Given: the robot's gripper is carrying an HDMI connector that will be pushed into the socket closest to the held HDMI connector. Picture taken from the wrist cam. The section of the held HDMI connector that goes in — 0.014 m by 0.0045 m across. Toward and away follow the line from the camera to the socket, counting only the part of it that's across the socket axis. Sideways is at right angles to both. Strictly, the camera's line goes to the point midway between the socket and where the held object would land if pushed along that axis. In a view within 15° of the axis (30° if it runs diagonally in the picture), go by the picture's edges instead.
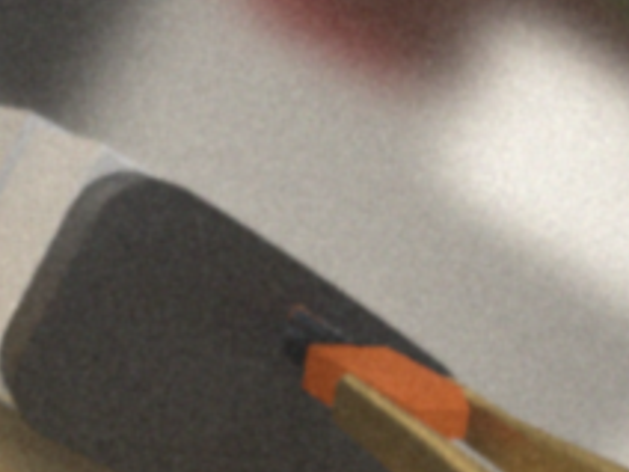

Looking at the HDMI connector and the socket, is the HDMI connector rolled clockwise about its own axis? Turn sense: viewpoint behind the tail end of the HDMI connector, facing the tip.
no
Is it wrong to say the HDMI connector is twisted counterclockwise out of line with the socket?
No
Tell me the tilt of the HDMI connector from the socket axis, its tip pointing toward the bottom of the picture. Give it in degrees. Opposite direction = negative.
1
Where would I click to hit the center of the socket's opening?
[318, 338]
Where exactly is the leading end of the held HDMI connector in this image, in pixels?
[318, 351]
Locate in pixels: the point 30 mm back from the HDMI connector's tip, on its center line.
[418, 411]
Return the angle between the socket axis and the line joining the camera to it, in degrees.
35°
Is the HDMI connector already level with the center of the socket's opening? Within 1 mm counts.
yes
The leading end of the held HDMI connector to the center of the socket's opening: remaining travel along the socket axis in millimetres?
0.7 mm
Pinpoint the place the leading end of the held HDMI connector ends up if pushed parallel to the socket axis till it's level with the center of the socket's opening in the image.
[316, 350]
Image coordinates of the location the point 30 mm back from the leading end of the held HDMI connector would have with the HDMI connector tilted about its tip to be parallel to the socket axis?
[416, 415]
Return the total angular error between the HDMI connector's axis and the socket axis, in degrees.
1°
